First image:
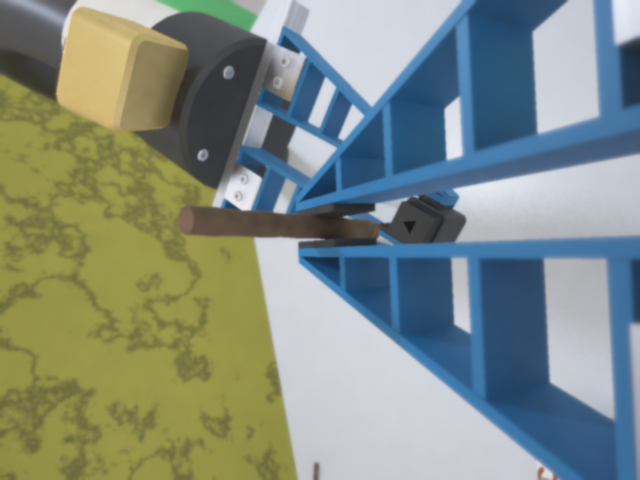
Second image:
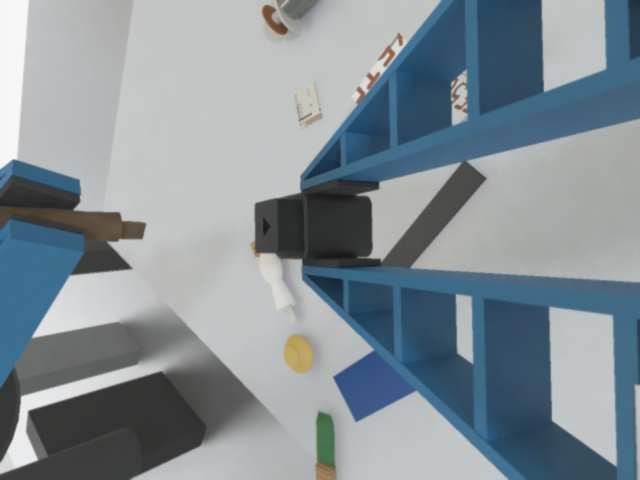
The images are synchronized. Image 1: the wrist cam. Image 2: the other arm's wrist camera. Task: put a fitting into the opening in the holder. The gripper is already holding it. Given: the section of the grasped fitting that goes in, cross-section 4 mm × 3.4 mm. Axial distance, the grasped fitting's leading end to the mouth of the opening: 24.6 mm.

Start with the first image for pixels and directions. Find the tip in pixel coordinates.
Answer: x=376, y=230

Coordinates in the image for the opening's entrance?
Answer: x=409, y=225

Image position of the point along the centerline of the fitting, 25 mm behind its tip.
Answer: x=304, y=226

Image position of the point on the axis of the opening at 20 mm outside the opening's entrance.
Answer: x=376, y=225

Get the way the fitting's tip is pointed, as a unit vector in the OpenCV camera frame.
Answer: [0.72, 0.02, 0.69]

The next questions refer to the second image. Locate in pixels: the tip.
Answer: x=143, y=228

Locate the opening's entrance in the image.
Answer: x=265, y=226

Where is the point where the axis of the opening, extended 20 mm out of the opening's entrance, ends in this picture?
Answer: x=171, y=226

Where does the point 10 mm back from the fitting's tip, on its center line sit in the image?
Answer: x=86, y=225

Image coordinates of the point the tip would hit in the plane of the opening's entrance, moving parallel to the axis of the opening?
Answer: x=260, y=228

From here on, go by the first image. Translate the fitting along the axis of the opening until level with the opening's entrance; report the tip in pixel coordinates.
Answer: x=417, y=229

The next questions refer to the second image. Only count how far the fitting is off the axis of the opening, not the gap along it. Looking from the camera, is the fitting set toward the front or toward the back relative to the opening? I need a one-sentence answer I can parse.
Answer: It is set toward the back.

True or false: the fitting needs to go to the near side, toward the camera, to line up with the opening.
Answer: True

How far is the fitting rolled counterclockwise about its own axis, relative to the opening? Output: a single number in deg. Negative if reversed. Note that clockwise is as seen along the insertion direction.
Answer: 23

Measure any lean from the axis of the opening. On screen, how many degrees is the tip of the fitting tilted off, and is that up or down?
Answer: 2°, down

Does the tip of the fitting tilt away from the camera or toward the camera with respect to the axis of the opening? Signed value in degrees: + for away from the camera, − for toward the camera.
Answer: 8

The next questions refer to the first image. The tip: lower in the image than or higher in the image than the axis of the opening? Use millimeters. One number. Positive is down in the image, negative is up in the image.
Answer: 1.3

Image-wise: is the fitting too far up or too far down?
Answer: Too far down

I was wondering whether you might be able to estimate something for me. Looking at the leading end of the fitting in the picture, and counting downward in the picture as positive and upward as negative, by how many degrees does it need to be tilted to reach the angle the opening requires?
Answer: -3°

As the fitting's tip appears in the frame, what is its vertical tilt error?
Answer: Tip tilted down
